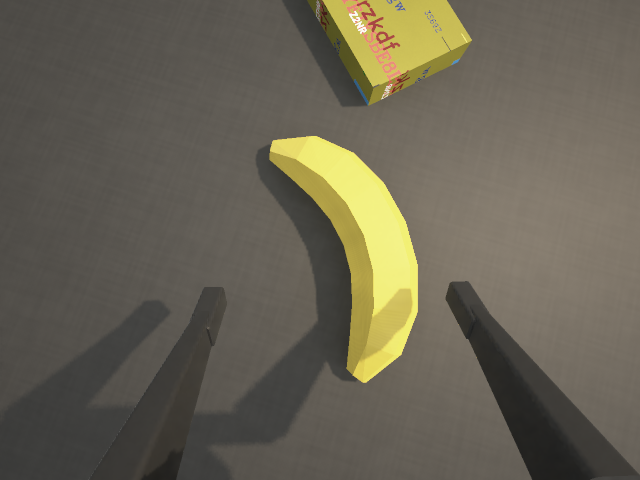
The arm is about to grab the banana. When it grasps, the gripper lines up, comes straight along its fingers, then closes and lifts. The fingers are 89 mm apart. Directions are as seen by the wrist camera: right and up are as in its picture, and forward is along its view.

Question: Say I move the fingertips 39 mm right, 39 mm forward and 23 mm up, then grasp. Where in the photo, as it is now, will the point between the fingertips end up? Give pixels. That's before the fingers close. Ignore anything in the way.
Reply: [406, 236]

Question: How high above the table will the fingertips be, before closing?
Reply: 9 mm

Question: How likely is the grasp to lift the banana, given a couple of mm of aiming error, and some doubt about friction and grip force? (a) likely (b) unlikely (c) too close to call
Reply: a
